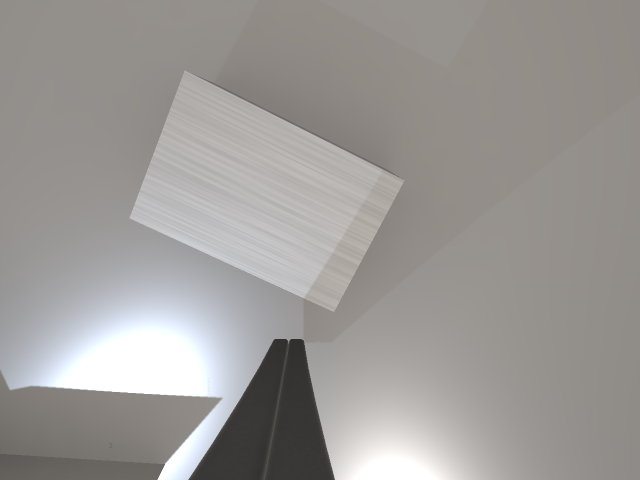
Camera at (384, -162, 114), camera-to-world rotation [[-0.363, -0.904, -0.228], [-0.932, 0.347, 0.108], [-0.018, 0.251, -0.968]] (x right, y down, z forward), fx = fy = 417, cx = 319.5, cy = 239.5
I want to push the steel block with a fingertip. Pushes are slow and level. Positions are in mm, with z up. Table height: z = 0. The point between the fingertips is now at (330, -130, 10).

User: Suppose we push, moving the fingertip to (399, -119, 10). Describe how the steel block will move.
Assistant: It slides, and turns clockwise by about 30° (seen from above).

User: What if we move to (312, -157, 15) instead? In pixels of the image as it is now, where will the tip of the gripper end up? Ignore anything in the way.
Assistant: (406, 396)

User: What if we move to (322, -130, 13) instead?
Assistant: (298, 393)

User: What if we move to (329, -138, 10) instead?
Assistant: (317, 356)

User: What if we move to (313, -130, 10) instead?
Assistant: (311, 411)
